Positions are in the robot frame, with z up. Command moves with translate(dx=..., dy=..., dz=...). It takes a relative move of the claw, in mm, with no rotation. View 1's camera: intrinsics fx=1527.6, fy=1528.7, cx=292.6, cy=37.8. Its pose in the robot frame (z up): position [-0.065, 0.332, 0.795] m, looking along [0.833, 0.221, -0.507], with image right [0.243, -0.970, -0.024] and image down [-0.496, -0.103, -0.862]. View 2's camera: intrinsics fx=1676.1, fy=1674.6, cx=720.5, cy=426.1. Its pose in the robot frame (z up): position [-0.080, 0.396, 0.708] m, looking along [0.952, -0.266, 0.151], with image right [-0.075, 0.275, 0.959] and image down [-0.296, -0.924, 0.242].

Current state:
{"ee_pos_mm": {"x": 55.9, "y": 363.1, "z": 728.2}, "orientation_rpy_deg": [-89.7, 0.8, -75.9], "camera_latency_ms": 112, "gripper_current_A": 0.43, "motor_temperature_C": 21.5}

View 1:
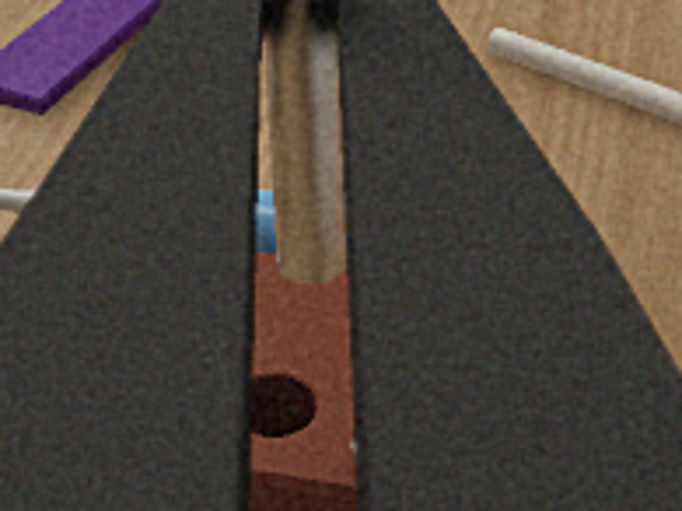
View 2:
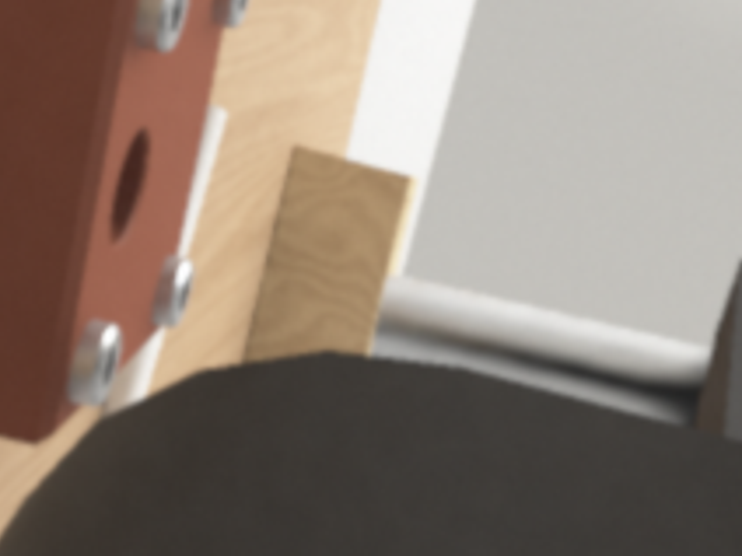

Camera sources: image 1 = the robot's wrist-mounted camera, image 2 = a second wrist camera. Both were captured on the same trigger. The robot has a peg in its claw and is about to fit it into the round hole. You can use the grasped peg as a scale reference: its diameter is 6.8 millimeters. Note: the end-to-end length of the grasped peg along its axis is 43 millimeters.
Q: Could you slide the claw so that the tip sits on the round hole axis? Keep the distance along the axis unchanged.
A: translate(dx=0.8, dy=4.7, dz=0.0)
